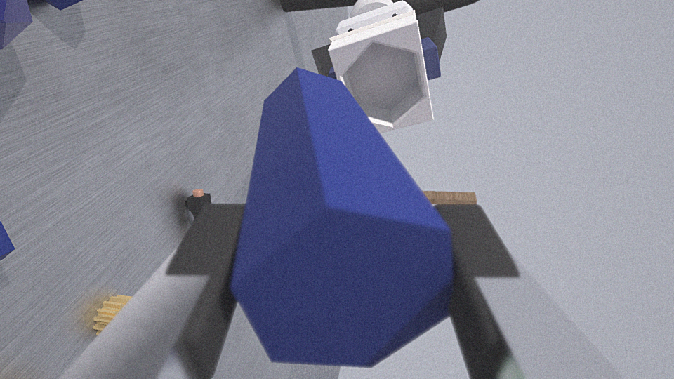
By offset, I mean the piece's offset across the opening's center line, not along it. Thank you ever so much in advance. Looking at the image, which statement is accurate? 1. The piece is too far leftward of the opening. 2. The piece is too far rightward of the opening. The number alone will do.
1
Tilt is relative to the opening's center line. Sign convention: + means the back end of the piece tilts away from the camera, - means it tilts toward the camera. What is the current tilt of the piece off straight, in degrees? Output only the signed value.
-6
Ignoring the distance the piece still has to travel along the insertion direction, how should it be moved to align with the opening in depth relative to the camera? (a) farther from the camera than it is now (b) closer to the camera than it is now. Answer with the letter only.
b
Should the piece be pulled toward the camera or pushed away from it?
pulled
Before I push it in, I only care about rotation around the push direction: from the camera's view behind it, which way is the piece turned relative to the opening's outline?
Clockwise
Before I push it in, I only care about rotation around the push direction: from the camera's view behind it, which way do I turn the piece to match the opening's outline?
Counterclockwise
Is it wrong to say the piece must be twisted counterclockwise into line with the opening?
No
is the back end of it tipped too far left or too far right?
right
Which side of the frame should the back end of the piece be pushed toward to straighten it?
Left
